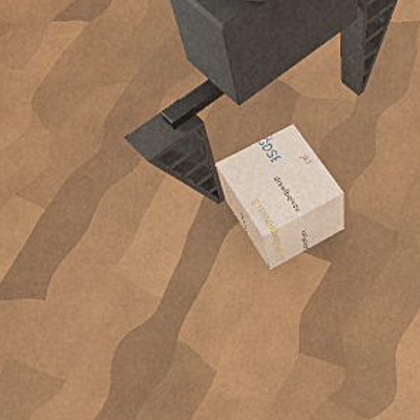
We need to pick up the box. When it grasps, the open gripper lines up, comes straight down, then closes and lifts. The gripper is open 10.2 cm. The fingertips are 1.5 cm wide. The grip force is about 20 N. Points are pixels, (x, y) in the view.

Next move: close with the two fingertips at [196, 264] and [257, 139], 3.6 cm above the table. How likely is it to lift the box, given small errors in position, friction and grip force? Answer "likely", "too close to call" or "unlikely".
unlikely
